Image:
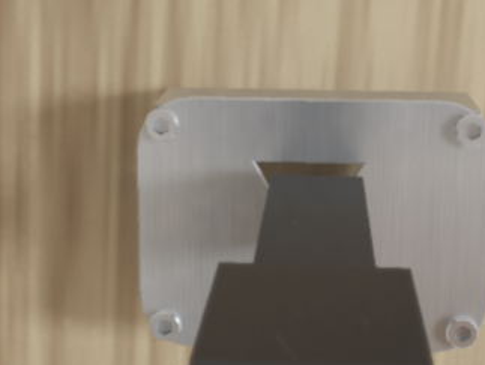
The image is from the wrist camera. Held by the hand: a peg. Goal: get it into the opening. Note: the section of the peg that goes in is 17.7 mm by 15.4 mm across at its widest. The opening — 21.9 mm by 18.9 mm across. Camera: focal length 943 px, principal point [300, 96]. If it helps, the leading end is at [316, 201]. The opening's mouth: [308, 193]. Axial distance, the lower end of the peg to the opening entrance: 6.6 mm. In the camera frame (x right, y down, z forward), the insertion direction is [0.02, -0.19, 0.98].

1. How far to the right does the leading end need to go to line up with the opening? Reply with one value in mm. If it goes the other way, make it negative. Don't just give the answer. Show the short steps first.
Leading end at [316, 201], opening at [308, 193]
Gap along the axis ≈ 6.6 mm
Pushed straight in, it lands at [316, 191]
Its miss has a component of 7.6 px to the right
Scale that way ≈ 4.99 px/mm
Offset = 7.6 / 4.99 = 1.5 mm
Final answer: -1.5

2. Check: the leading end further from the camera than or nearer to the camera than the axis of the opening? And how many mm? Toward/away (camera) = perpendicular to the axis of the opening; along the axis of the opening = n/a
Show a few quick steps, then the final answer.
Leading end at [316, 201], opening at [308, 193]
Gap along the axis ≈ 6.6 mm
Pushed straight in, it lands at [316, 191]
Its miss has a component of 2.9 px nearer to the camera
Scale that way ≈ 4.79 px/mm
Offset = 2.9 / 4.79 = 0.6 mm
Final answer: 0.6 mm nearer

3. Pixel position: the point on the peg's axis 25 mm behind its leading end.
[314, 246]

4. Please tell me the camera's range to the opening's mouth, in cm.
19.0 cm

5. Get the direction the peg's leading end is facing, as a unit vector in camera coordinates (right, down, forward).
[0.02, -0.19, 0.98]

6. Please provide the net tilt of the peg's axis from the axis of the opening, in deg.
0
